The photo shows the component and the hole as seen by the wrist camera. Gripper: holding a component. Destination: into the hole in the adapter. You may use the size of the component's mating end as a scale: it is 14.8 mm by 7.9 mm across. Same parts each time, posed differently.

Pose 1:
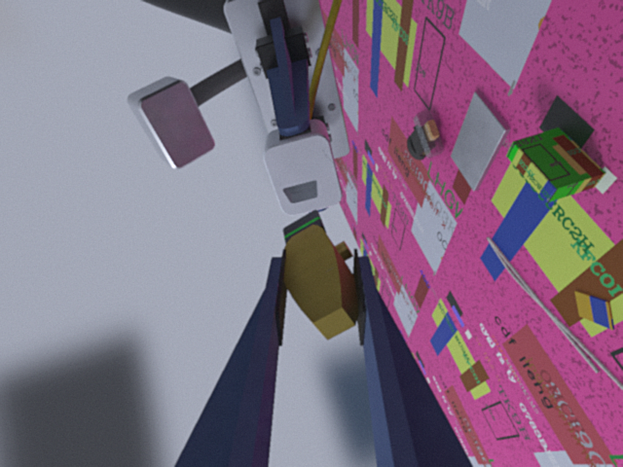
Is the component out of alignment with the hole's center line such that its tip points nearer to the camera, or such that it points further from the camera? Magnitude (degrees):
further, 1°
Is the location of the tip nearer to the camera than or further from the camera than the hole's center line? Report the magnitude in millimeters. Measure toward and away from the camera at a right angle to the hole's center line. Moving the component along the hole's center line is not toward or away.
further, 0.1 mm
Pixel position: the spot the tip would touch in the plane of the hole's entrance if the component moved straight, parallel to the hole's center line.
[302, 192]
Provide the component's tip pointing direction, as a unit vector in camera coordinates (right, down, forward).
[-0.17, -0.53, 0.83]

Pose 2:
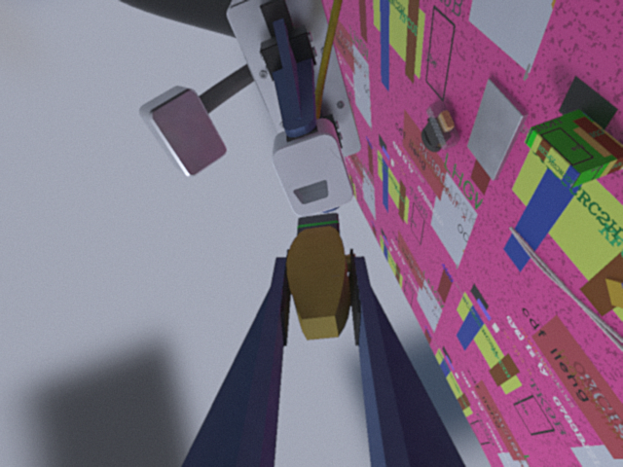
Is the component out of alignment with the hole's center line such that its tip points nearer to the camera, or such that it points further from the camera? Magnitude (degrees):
nearer, 1°
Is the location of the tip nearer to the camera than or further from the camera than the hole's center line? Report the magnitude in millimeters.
nearer, 0.4 mm
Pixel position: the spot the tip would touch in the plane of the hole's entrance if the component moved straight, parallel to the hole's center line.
[316, 191]
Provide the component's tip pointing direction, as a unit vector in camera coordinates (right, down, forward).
[0.01, -0.57, 0.82]

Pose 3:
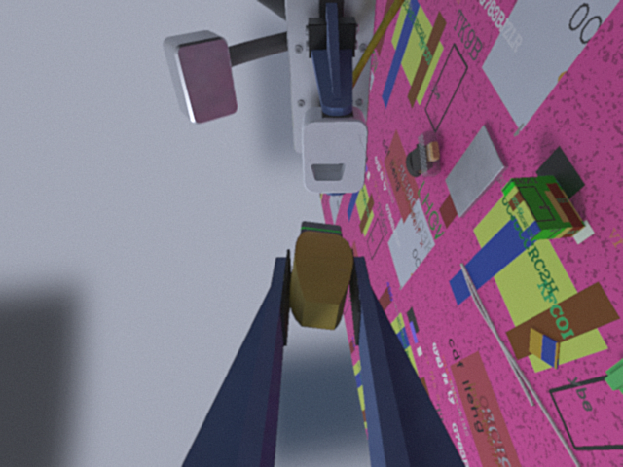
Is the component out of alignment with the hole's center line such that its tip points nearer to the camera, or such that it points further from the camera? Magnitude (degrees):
further, 9°
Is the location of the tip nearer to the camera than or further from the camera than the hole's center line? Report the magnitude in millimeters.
further, 6.7 mm
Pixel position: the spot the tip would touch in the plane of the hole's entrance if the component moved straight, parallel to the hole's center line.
[319, 186]
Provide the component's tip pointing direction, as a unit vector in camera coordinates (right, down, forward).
[0.02, -0.43, 0.90]

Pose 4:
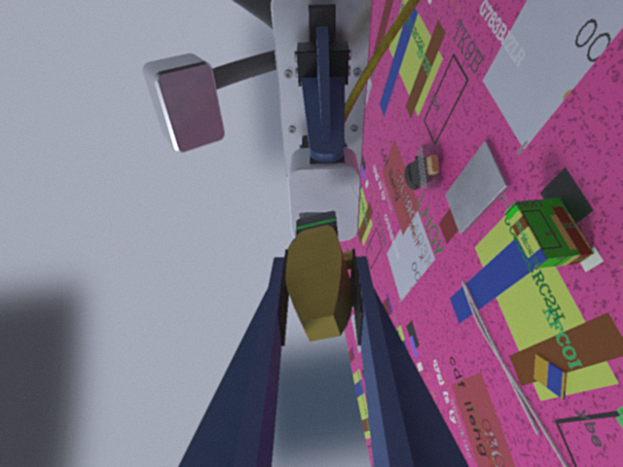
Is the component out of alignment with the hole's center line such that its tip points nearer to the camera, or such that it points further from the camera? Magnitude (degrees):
0°
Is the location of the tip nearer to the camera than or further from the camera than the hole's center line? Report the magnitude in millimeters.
nearer, 6.4 mm
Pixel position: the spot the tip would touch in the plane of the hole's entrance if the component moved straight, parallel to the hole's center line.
[317, 207]
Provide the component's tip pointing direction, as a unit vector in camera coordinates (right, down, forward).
[0.00, -0.58, 0.82]
